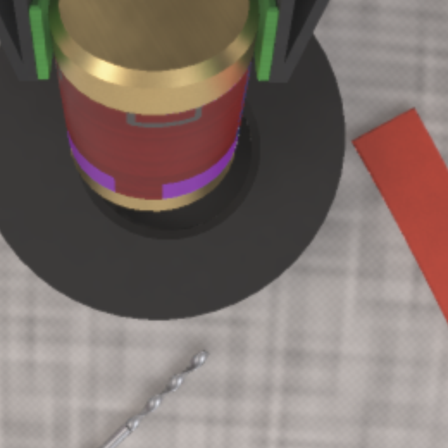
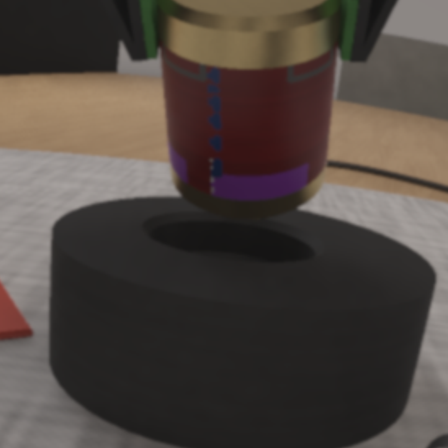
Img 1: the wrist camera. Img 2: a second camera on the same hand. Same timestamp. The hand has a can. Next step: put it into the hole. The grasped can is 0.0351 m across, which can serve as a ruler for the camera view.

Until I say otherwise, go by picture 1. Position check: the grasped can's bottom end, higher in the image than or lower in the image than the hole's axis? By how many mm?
0.4 mm higher

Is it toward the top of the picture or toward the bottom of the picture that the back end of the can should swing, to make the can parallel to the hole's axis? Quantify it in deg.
28 deg down

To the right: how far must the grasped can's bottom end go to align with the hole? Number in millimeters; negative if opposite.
1.6

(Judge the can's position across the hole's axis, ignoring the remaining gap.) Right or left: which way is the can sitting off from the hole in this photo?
left
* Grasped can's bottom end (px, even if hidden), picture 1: (152, 143)
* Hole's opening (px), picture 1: (167, 148)
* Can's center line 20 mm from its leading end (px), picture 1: (153, 89)
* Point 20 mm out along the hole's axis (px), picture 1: (157, 143)
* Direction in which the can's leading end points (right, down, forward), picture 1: [-0.01, 0.21, 0.98]
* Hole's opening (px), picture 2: (233, 233)
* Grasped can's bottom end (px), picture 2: (248, 174)
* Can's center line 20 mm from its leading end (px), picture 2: (248, 100)
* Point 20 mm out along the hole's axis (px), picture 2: (244, 149)
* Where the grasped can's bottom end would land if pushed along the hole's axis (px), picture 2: (240, 235)
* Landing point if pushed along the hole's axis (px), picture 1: (160, 146)

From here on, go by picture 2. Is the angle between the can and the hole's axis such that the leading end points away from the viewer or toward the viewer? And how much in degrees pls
29 deg away
